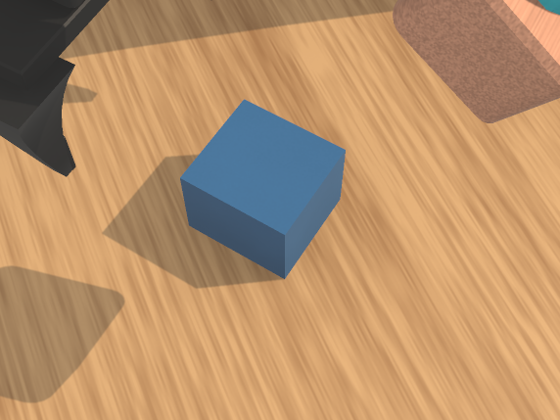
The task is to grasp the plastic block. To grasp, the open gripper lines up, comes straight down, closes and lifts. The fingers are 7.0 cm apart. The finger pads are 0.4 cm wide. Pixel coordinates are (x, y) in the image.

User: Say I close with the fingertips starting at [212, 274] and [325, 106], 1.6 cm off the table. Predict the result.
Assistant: It's held firmly, and lifts cleanly.
